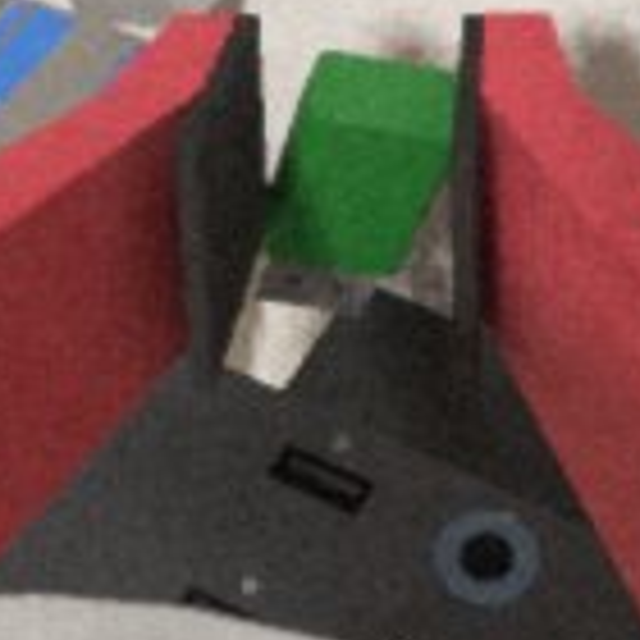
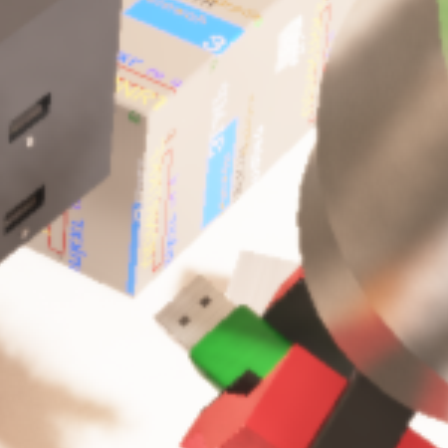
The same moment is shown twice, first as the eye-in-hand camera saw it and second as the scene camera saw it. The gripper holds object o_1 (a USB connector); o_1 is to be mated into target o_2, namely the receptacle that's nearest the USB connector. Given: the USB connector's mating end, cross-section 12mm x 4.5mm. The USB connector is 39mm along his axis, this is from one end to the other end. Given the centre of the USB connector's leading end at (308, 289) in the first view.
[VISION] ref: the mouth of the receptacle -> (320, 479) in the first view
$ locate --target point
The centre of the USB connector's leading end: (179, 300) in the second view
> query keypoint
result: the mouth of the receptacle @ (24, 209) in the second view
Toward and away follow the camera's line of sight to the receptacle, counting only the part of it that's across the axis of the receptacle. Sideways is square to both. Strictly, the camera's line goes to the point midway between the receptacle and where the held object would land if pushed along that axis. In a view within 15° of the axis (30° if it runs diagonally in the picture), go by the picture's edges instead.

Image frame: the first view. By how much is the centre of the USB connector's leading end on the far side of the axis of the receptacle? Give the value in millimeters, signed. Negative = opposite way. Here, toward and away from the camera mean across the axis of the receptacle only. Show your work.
The first view: tip at (308, 289), receptacle at (320, 479)
The second view: tip at (179, 300), receptacle at (24, 209)
Let g be the gap along the axis, d the offset away from the first view's camera, and s the offset to the right in the first view
s ≈ 1.4 mm
In the first view it looks 19.8 mm out along the axis: 0.51 g + 0.86 d - 0.01 s = 19.8
In the second view it looks 32.4 mm out along the axis: 0.89 g + 0.44 d - 0.07 s = 32.4
Solving: g = 35.5 mm, d = 2.0 mm
Answer: 2.0
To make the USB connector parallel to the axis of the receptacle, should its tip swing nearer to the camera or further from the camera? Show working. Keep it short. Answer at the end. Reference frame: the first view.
Tip at (308, 289)
30 mm back along its center line: (368, 148)
If it were straight, that would be at (284, 99)
The difference has a component of 48.5 px nearer to the camera
At about 7.95 px/mm, that's 48.5 / 7.95 = 6.1 mm
Its tail end leans asin(6.1 / 30) = 12° that way, so its tip points further from the camera
Answer: nearer
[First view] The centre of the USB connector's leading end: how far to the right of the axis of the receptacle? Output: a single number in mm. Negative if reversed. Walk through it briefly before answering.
Tip at (308, 289), receptacle at (320, 479)
Gap along the axis ≈ 35.4 mm
Pushed straight in, it lands at (330, 463)
Its miss has a component of 12.0 px to the right
Scale that way ≈ 8.28 px/mm
Offset = 12.0 / 8.28 = 1.4 mm
Answer: 1.4
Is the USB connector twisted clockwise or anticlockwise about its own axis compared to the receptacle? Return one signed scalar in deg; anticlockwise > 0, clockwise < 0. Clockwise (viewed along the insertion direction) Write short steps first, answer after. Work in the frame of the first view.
Across its tip, its midline runs from (252, 280) to (363, 298)
Matched to the receptacle, that would run from (261, 259) to (355, 319)
So it's rolled about 26° anticlockwise
Answer: 26
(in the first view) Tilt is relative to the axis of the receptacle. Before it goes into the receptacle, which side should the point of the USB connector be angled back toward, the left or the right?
It should be angled back toward the right.
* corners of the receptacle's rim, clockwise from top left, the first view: (286, 441), (376, 483), (355, 517), (264, 474)
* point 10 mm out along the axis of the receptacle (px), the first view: (314, 434)
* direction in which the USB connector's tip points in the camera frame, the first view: [-0.23, 0.51, 0.83]
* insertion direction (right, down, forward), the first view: [0.03, 0.66, 0.75]
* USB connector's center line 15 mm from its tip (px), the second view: (230, 347)
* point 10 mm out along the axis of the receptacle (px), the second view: (67, 232)
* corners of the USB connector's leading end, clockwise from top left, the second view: (151, 315), (199, 272), (207, 286), (158, 329)
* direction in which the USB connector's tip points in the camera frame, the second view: [-0.54, -0.39, 0.75]
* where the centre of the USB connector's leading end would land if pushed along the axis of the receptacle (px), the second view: (23, 219)
